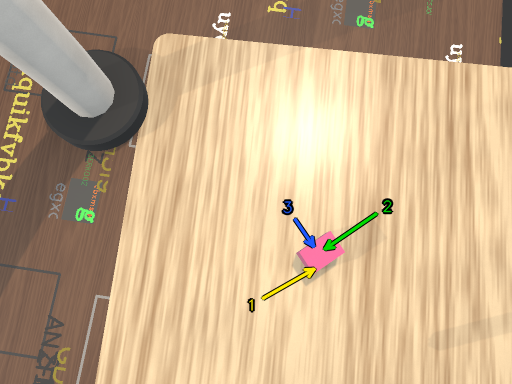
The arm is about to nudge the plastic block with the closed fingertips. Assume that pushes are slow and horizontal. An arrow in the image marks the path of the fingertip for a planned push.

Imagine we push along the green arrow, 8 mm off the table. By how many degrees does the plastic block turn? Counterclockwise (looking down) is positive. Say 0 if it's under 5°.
0
